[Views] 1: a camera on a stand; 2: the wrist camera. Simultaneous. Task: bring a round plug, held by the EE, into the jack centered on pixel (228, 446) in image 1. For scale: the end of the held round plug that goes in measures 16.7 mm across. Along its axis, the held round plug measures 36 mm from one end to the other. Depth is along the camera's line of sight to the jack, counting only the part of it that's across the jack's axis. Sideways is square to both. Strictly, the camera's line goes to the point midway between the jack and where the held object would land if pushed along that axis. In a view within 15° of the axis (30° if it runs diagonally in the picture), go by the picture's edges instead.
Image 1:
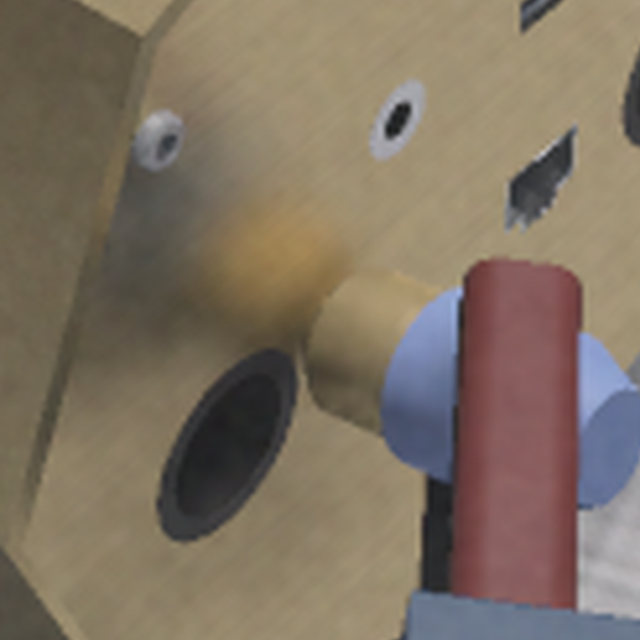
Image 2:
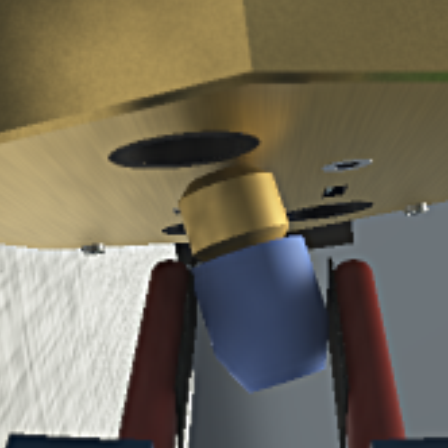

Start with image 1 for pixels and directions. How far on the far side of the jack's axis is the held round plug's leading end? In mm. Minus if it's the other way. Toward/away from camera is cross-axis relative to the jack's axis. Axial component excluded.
6
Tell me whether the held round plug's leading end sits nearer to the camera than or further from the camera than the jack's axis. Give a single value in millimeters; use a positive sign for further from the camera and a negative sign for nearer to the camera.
6
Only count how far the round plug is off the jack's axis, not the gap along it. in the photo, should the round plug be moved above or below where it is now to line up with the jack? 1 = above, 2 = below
2
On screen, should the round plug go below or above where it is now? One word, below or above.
below
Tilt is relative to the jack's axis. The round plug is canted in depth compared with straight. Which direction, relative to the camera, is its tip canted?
Away from the camera
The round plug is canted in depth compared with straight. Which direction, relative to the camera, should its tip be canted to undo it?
Toward the camera
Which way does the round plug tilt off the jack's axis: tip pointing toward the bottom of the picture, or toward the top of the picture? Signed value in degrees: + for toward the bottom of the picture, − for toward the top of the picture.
6
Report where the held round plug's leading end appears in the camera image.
[338, 333]
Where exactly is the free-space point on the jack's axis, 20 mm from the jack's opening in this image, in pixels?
[377, 538]
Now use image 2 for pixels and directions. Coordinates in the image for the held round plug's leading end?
[220, 176]
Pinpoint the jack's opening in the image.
[184, 151]
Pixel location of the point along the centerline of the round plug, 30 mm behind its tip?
[275, 347]
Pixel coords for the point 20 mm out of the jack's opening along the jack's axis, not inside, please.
[199, 282]
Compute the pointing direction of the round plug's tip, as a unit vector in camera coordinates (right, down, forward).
[-0.31, -0.91, 0.29]
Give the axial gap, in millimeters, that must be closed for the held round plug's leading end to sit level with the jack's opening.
1 mm
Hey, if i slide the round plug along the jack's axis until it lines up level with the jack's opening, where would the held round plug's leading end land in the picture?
[220, 169]
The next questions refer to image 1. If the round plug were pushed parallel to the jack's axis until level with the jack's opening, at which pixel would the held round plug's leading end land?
[330, 328]
